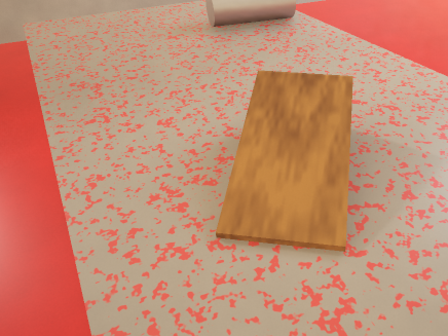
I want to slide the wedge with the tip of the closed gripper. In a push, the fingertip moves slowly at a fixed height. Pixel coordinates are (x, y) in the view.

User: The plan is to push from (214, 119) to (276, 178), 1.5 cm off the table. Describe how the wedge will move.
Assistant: It slides, and turns counterclockwise by about 30° (seen from above).
